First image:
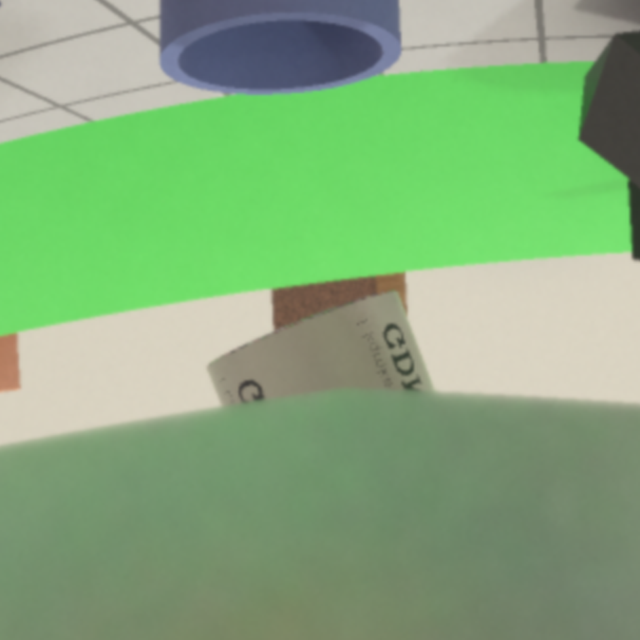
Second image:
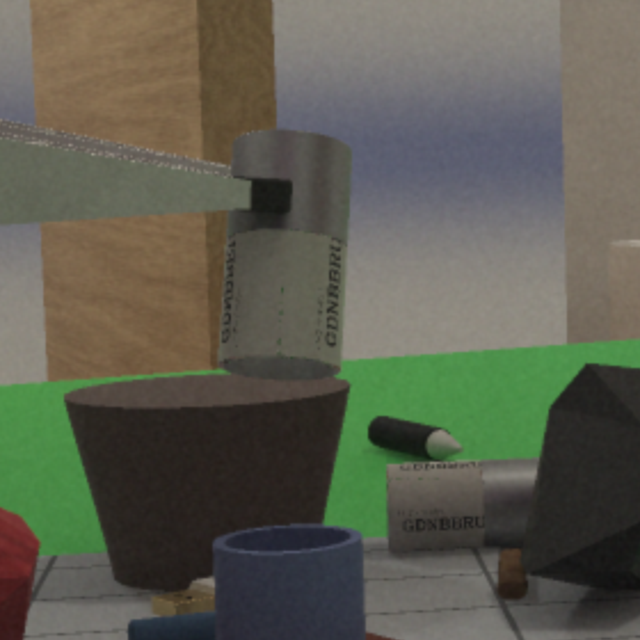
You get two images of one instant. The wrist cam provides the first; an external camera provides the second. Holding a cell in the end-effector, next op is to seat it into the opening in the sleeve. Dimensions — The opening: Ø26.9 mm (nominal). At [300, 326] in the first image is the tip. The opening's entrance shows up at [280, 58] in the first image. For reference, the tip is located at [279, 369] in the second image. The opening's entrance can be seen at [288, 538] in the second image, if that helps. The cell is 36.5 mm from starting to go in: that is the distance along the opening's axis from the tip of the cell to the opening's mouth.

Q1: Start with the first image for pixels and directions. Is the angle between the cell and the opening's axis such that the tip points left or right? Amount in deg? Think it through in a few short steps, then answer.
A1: Tip at [300, 326]
10 mm back along its center line: [329, 399]
If it were straight, that would be at [304, 404]
The difference has a component of 24.6 px right
At about 7.85 px/mm, that's 24.6 / 7.85 = 3.1 mm
Its tail end leans asin(3.1 / 10) = 18° that way, so its tip points left
Answer: 18 degrees left

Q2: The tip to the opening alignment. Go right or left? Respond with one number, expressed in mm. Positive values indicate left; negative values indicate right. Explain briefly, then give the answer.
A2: Tip at [300, 326], opening at [280, 58]
Gap along the axis ≈ 36.5 mm
Pushed straight in, it lands at [290, 55]
Its miss has a component of 9.9 px right
Scale that way ≈ 7.68 px/mm
Offset = 9.9 / 7.68 = 1.3 mm
Answer: +1.3

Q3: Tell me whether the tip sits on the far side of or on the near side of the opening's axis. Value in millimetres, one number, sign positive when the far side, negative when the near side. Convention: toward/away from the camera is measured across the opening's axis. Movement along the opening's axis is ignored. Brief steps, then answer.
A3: The first image: tip at [300, 326], opening at [280, 58]
The second image: tip at [279, 369], opening at [288, 538]
Let g be the gap along the axis, d the offset away from the first image's camera, and s the offset to the right in the first image
s ≈ 1.3 mm
In the first image it looks 33.9 mm out along the axis: 0.94 g + 0.35 d = 33.9
In the second image it looks -0.5 mm across the axis (right is positive): 0.96 d + 0.28 s = -0.5
Solving: g = 36.4 mm, d = -0.9 mm
Answer: -0.9
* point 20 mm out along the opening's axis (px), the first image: [284, 201]
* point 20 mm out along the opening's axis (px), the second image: [284, 446]
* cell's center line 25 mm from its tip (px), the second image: [286, 257]
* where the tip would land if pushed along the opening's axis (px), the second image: [285, 537]

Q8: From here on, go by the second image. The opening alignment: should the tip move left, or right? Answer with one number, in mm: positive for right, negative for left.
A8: +0.5
